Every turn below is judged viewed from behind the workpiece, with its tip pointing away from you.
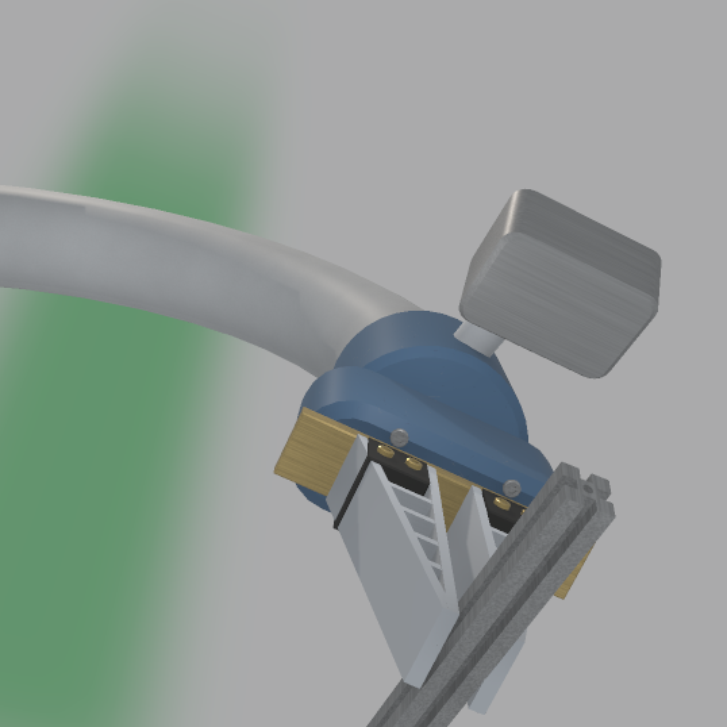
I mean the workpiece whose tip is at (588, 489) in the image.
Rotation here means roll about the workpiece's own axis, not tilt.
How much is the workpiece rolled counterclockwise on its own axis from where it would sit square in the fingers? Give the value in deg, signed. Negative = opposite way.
-6
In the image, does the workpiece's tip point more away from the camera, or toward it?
Toward
